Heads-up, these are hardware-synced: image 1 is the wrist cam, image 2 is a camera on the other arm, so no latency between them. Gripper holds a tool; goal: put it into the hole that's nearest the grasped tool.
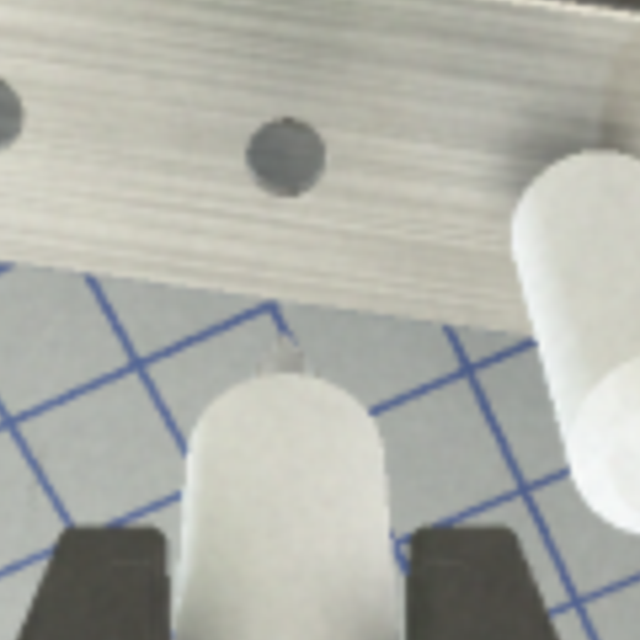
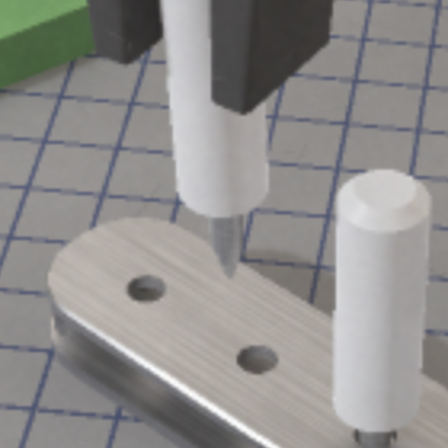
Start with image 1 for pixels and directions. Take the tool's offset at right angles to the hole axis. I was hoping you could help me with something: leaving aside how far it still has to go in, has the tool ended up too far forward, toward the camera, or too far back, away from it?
back
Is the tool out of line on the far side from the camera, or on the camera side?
On the far side from the camera, 6 mm.
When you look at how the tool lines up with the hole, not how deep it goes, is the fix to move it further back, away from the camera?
No
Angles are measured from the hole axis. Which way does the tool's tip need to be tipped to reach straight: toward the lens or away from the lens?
Away from the lens, by 3°.
